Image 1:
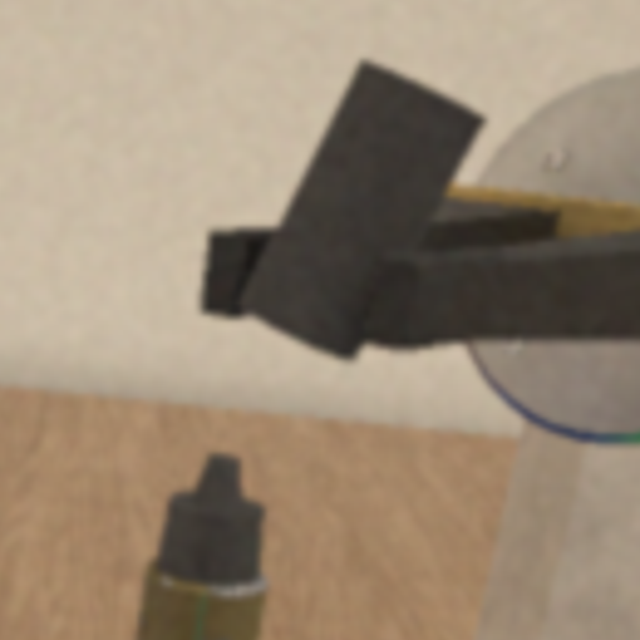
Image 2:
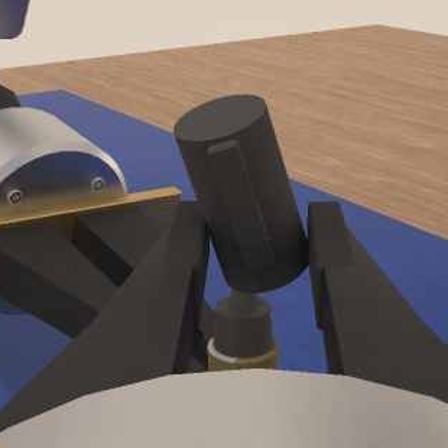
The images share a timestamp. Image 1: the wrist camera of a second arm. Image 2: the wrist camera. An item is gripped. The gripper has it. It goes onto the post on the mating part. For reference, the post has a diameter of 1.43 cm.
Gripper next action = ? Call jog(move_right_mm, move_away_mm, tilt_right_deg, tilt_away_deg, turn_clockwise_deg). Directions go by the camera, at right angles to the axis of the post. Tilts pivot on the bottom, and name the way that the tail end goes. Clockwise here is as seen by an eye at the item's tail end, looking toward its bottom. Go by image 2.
jog(-5.3, 23.0, 16, 11, 0)
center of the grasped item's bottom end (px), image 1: (296, 333)
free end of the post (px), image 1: (223, 457)
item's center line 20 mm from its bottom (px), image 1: (367, 197)
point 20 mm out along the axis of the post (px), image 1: (246, 301)
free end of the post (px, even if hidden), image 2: (243, 281)
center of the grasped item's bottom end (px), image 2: (267, 265)
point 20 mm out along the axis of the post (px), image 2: (243, 199)
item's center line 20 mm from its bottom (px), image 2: (240, 182)
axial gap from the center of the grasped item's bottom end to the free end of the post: 14 mm
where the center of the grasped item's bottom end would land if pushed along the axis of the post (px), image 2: (267, 327)
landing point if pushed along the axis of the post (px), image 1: (280, 429)
